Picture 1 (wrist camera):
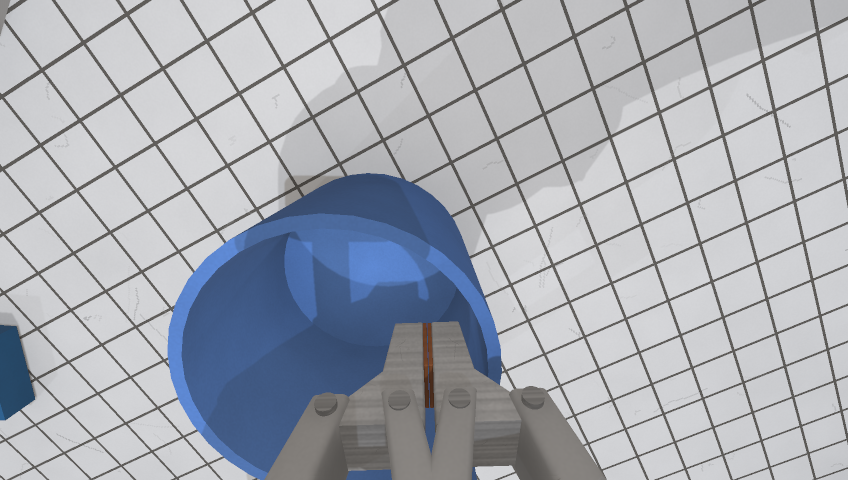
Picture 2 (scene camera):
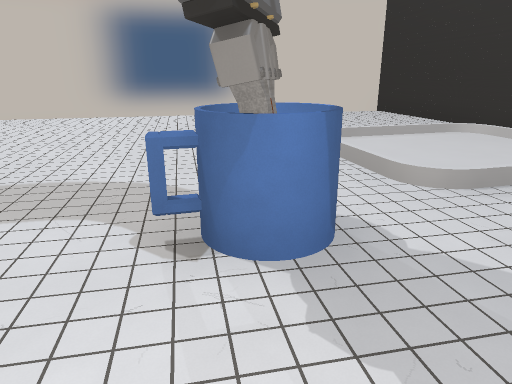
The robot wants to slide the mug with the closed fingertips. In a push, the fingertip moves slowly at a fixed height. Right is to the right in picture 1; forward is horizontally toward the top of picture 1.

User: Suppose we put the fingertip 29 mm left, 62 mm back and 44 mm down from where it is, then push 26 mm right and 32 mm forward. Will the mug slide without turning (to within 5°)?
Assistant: No.

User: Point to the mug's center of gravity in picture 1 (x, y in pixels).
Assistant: [371, 309]
